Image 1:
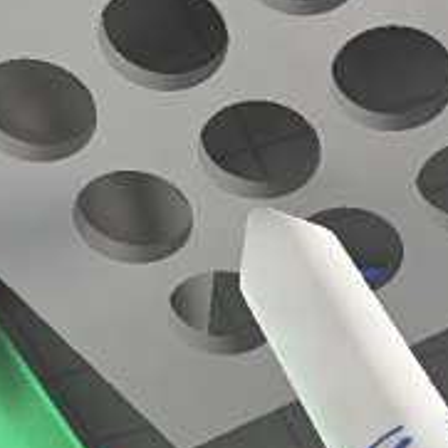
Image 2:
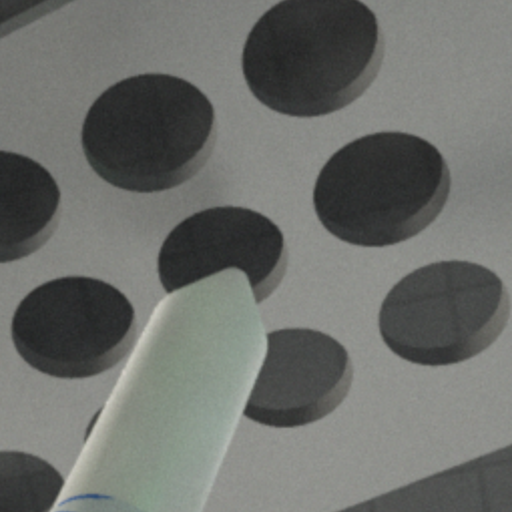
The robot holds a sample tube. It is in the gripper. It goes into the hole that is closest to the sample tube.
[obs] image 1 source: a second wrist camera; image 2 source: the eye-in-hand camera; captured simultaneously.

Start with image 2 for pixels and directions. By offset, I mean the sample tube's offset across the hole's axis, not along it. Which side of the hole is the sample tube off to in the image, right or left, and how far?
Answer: Right, 1 mm
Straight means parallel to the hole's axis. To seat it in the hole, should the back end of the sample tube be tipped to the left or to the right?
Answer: right
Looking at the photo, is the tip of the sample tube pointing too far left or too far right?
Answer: It's pointing too far right.
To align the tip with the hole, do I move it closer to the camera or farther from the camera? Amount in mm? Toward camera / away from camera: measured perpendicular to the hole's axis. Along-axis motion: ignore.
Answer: Farther, 3 mm
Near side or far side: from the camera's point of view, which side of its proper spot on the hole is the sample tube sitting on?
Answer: Near side
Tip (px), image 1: (260, 217)
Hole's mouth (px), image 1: (259, 151)
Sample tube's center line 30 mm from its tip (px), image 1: (365, 393)
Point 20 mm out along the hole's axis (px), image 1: (249, 270)
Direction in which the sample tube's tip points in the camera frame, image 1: [-0.39, -0.53, 0.75]
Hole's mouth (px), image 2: (222, 261)
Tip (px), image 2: (234, 279)
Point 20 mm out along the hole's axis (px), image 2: (251, 377)
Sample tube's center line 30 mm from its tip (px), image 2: (147, 467)
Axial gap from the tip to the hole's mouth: 8 mm
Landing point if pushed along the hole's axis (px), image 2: (223, 237)
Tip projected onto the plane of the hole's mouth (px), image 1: (263, 172)
